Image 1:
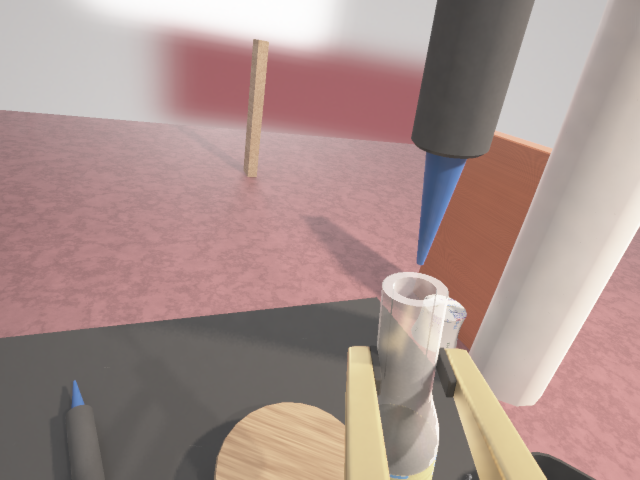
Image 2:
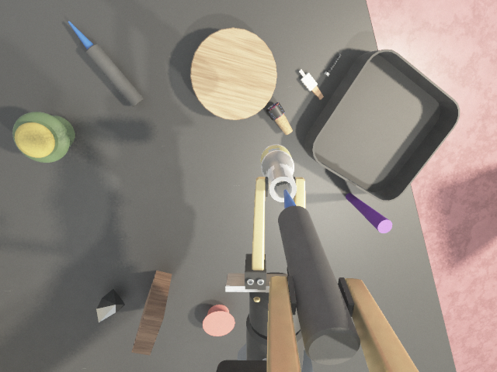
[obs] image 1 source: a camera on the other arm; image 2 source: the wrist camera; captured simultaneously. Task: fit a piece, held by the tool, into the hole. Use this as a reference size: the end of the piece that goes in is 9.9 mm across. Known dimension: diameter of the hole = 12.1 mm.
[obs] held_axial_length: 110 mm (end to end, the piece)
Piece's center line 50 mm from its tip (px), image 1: (467, 69)
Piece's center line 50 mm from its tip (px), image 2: (299, 236)
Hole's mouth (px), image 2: (283, 189)
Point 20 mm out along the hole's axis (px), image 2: (285, 200)
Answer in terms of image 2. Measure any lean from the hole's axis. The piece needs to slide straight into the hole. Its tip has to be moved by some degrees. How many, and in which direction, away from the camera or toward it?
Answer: 8 degrees, away from the camera.
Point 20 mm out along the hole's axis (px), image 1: (423, 222)
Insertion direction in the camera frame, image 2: [0.03, -0.32, 0.95]
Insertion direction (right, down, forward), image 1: [-0.01, 0.91, 0.42]
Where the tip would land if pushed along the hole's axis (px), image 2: (284, 187)
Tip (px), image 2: (285, 190)
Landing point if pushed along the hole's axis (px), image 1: (416, 284)
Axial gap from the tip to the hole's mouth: 7.1 mm
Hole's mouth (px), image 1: (414, 287)
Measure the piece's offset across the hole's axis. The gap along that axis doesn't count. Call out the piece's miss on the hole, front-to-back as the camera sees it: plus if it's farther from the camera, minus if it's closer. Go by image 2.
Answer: -1.4 mm
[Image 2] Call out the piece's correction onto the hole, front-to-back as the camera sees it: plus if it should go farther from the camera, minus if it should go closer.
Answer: +1.4 mm
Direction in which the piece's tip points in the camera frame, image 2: [-0.03, -0.44, 0.90]
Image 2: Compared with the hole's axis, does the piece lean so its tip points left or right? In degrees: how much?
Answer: Left, 1 deg
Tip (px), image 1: (419, 263)
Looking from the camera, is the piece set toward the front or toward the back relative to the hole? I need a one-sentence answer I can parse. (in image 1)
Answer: It is set toward the back.
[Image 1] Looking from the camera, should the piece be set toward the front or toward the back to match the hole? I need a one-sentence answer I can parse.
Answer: It should be set toward the front.
